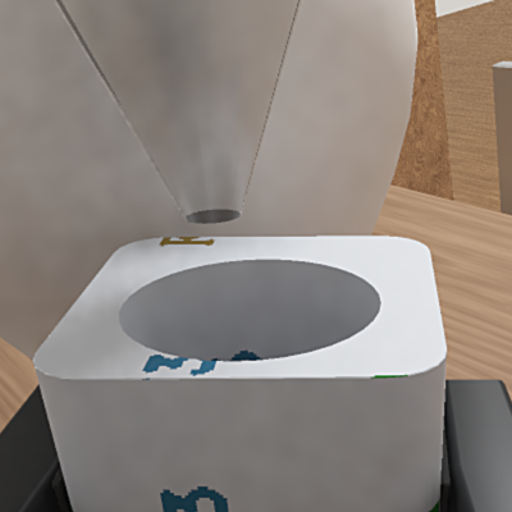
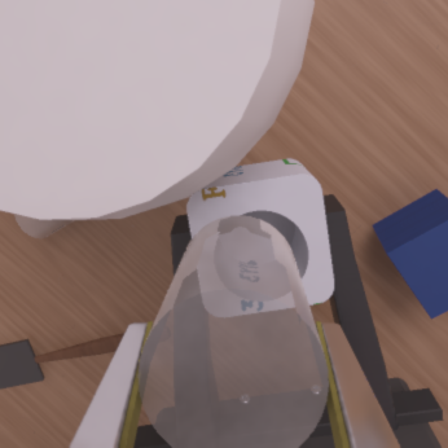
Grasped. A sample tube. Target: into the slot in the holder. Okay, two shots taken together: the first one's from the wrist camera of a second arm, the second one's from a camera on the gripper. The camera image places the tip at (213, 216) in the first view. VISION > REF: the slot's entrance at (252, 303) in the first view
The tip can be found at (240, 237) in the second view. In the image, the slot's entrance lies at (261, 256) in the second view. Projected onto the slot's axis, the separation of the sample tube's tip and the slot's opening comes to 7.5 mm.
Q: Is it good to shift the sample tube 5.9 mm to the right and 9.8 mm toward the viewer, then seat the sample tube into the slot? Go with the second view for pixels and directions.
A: No. That move goes the wrong way. Tilt the sample tube's rear end 2° away from the viewer, pivoting on its tip. Shift the sample tube 5.9 mm to the right and 9.8 mm away from the viewer. Then guide it straight in.

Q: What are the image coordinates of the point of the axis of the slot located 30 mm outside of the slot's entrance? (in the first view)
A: (225, 21)

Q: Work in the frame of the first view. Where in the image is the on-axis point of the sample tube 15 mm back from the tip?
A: (195, 85)

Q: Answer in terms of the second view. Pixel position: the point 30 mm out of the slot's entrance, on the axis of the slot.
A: (269, 304)

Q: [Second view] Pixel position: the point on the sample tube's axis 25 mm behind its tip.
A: (238, 271)

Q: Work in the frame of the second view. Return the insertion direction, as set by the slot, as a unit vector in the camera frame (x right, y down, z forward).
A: [0.00, -0.11, 0.99]

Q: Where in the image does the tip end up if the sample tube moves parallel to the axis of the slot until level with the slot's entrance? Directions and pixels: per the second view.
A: (240, 229)

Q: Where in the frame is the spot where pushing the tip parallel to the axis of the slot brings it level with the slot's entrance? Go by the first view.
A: (219, 273)

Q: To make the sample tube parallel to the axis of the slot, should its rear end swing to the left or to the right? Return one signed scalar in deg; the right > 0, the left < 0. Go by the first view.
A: 1
